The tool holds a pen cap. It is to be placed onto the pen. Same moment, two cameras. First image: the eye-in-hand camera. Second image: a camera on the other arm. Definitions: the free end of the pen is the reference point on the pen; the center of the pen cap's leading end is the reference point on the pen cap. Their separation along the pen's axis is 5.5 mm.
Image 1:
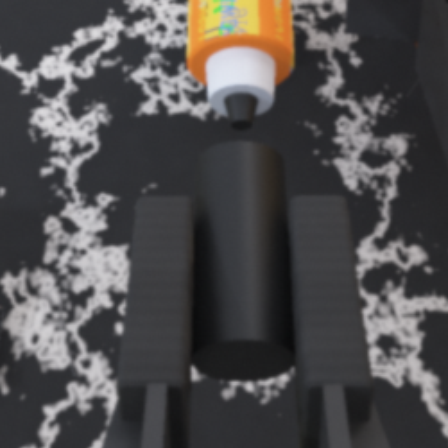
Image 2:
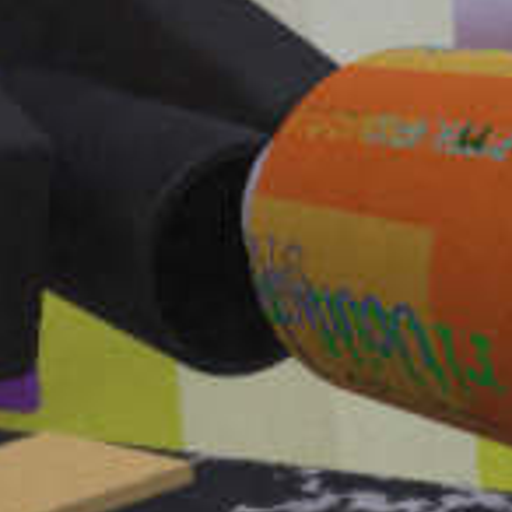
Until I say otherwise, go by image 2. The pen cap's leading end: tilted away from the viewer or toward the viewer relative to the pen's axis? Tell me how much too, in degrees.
Away, 2°
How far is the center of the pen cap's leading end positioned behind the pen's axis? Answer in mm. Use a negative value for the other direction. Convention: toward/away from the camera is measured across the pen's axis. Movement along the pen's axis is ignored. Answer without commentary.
1.9
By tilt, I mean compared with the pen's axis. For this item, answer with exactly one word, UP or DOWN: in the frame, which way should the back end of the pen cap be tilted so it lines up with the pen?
DOWN
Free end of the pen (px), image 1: [241, 125]
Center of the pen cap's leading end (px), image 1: [239, 165]
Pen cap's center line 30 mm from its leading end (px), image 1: [243, 330]
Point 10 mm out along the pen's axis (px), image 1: [242, 176]
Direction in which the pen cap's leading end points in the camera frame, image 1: [0.00, -0.73, 0.68]
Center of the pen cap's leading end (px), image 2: [247, 259]
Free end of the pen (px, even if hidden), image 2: [283, 200]
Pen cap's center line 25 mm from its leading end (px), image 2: [75, 187]
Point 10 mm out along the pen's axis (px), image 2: [203, 184]
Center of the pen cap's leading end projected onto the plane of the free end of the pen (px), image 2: [293, 271]
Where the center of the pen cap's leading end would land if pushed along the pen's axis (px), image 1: [239, 137]
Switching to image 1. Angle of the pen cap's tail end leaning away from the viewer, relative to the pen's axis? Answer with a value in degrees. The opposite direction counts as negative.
-5
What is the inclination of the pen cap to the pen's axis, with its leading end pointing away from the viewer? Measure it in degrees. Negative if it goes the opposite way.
5
